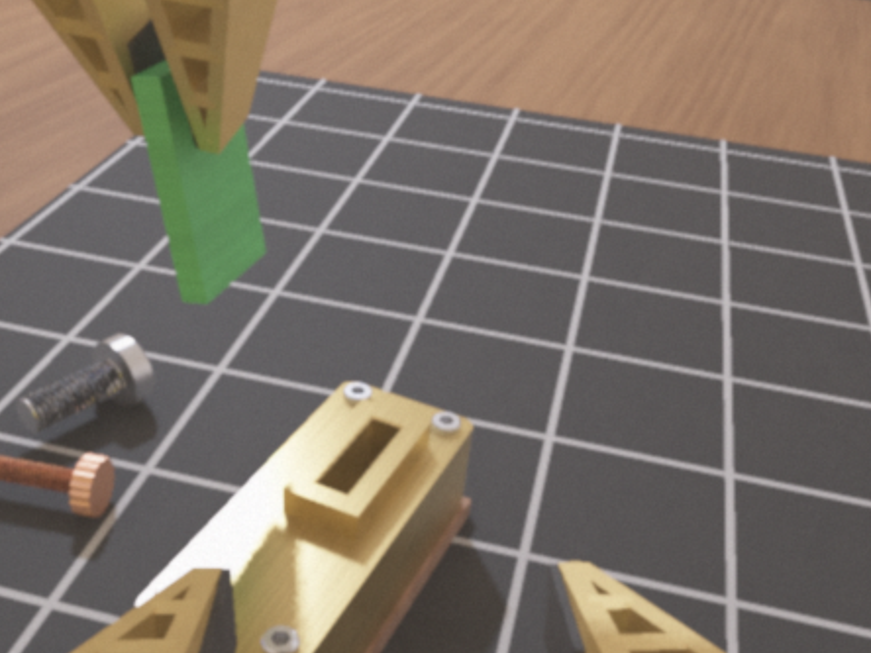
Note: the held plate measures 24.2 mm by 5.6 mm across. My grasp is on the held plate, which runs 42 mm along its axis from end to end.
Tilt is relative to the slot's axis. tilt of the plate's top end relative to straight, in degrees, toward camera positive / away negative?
-5°
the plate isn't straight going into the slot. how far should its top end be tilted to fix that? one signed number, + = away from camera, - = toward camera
-5°
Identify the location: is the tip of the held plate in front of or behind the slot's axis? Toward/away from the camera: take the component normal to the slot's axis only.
Behind
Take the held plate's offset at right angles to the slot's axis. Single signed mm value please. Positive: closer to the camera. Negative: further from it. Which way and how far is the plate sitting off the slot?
-16
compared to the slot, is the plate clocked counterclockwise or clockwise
counterclockwise
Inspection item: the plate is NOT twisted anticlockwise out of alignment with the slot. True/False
False
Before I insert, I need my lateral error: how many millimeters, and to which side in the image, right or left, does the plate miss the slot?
28 mm, left
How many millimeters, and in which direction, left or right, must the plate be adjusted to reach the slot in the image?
28 mm, right
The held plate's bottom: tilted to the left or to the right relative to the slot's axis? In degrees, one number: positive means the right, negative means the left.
9
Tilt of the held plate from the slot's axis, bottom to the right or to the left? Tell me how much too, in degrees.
9° right
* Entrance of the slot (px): [360, 453]
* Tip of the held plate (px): [226, 276]
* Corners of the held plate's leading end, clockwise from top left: [182, 302], [242, 251], [266, 253], [207, 304]
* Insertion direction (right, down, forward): [-0.06, 0.80, 0.60]
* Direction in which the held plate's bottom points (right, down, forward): [0.10, 0.84, 0.54]
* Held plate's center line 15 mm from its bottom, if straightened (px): [223, 206]
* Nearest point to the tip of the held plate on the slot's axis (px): [369, 320]
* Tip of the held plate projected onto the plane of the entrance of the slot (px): [230, 407]
